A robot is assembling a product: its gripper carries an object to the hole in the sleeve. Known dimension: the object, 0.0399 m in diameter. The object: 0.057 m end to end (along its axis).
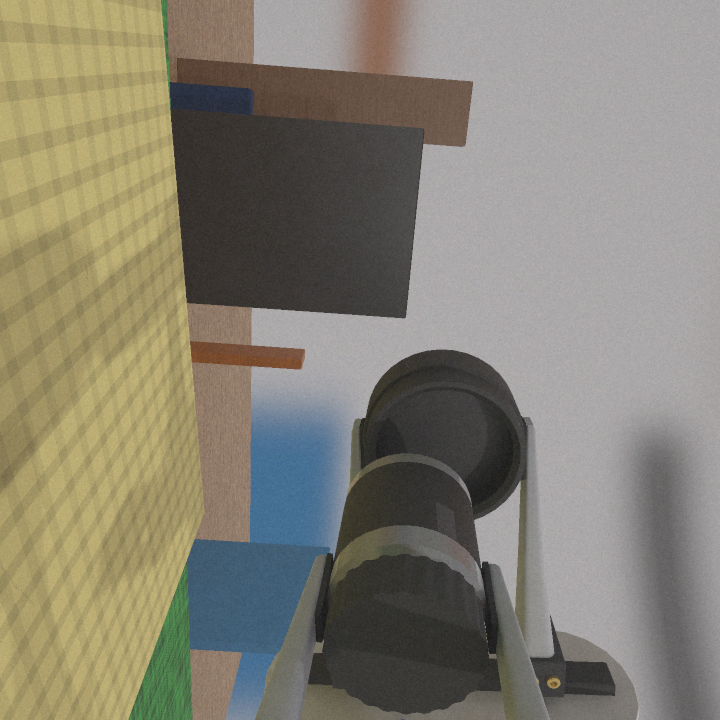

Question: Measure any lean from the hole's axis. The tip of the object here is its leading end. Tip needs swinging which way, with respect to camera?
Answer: Away from the camera.
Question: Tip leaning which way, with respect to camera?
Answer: Toward the camera.
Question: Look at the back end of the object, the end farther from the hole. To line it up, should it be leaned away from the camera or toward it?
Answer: Toward it
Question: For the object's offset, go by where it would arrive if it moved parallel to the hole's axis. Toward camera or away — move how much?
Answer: 11.2 mm toward the camera.
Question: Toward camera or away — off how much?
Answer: 11.2 mm away from the camera.
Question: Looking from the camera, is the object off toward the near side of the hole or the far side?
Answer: Far side
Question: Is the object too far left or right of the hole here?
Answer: left
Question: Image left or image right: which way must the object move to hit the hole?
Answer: Image right
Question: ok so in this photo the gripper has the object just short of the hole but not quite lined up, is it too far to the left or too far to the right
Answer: too far to the left
